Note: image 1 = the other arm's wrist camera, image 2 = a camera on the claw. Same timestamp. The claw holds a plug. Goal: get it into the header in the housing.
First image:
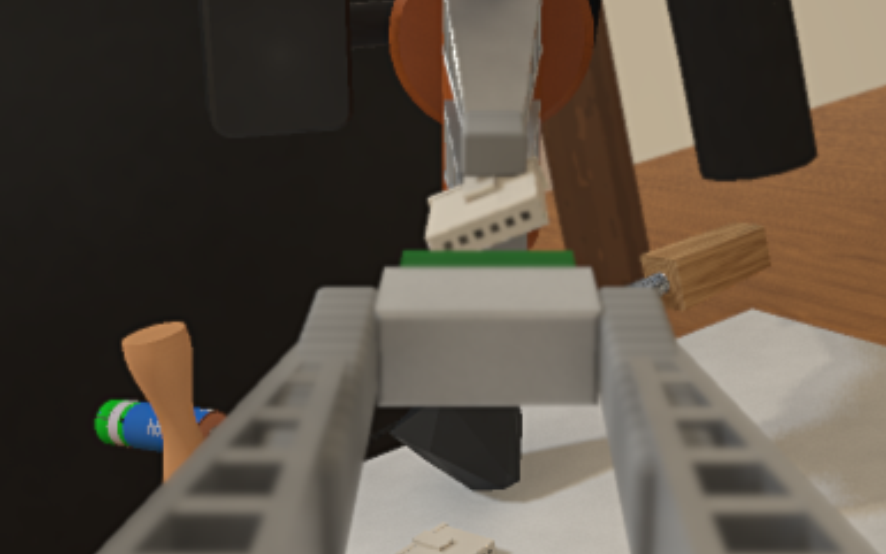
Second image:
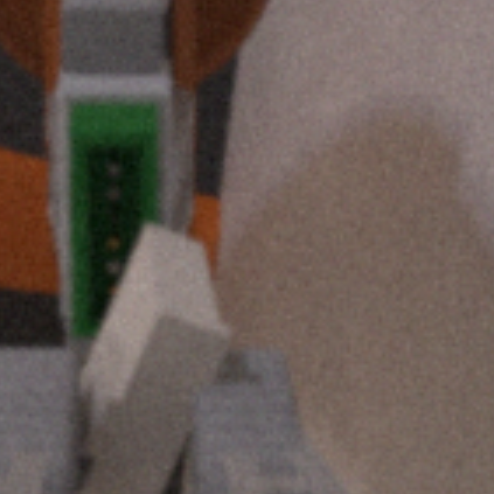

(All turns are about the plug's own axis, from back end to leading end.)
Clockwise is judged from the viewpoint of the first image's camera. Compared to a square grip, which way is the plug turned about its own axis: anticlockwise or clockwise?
Anticlockwise
